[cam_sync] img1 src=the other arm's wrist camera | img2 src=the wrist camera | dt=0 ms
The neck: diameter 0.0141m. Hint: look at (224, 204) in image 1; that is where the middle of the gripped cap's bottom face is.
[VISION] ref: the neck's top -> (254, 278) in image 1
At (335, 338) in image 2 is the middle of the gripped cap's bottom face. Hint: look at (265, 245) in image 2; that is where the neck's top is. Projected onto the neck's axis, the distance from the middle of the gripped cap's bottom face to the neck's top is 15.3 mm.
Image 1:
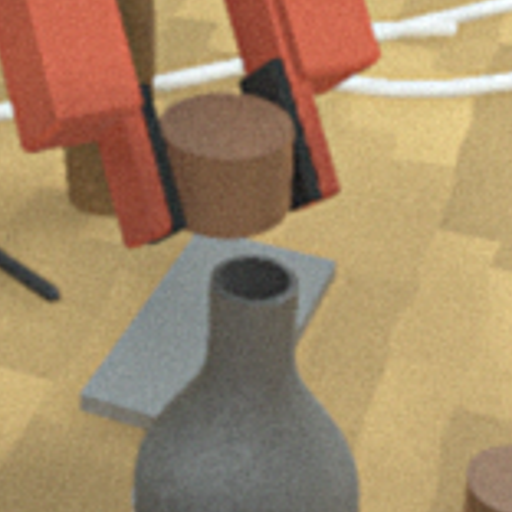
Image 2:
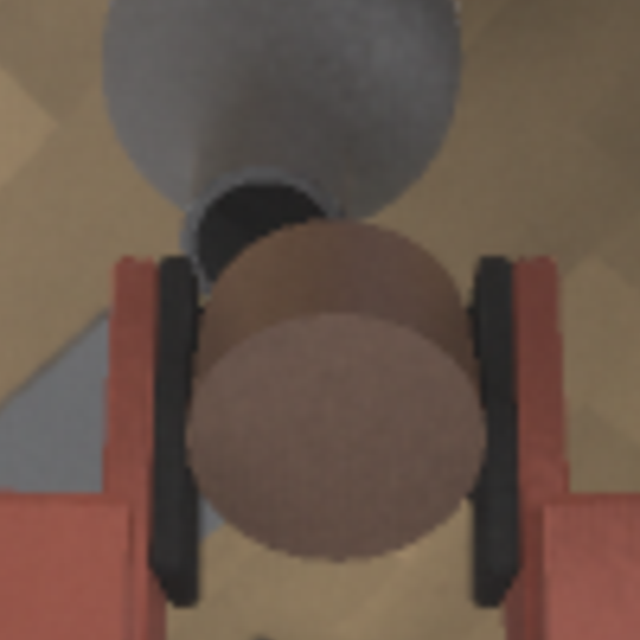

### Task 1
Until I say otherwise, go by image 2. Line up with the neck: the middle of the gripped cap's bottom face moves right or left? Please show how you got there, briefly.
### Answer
Leading end at (335, 338), neck at (265, 245)
Gap along the axis ≈ 15.3 mm
Pushed straight on, it lands at (335, 245)
Its miss has a component of 70.2 px right
Scale that way ≈ 12.19 px/mm
Offset = 70.2 / 12.19 = 5.8 mm
So: Left

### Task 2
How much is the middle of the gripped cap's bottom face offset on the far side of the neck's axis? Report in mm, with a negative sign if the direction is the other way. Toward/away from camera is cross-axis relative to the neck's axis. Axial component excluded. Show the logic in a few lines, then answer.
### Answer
Image 2: leading end at (335, 338), neck at (265, 245)
Image 1: leading end at (224, 204), neck at (254, 278)
Let g be the gap along the axis, d the offset away from image 2's camera, and s the offset to the right in image 2
s ≈ 5.8 mm
In image 2 it looks 6.5 mm out along the axis: 0.45 g + 0.89 d - 0.04 s = 6.5
In image 1 it looks 11.0 mm out along the axis: 0.82 g + 0.52 d - 0.24 s = 11.0
Solving: g = 15.2 mm, d = -0.1 mm
So: -0.1

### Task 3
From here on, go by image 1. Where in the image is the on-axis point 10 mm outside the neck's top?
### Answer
(256, 225)

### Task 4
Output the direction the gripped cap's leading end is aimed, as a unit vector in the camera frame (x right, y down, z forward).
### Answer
[0.02, 0.91, 0.41]

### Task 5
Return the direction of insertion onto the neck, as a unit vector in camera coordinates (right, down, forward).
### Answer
[0.01, 0.91, 0.41]

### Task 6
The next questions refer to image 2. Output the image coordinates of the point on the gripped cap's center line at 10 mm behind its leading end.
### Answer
(335, 411)

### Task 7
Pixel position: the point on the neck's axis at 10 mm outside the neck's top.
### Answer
(260, 304)

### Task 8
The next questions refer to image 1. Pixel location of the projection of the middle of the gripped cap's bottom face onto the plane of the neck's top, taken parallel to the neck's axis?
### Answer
(221, 286)
